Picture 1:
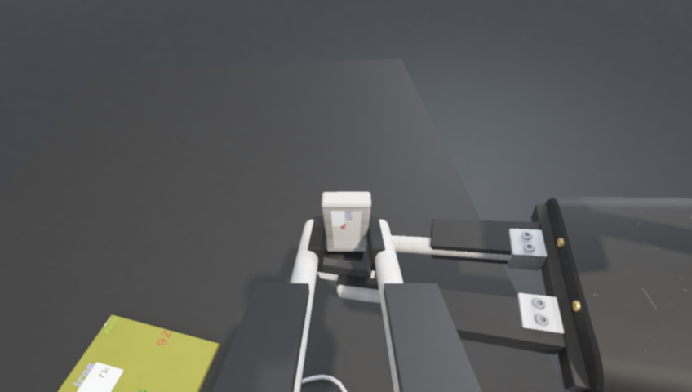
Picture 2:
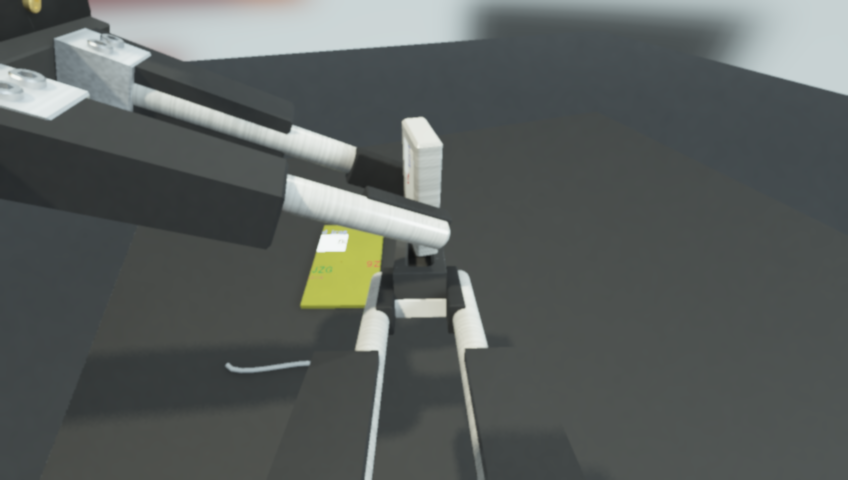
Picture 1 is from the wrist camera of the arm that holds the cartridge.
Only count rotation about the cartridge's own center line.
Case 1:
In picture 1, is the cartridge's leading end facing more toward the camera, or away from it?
away
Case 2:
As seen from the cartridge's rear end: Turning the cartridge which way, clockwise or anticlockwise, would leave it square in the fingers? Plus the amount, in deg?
0°
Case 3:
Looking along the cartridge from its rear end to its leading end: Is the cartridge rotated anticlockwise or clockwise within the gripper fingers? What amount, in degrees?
0°
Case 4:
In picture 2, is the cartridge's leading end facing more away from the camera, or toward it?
away
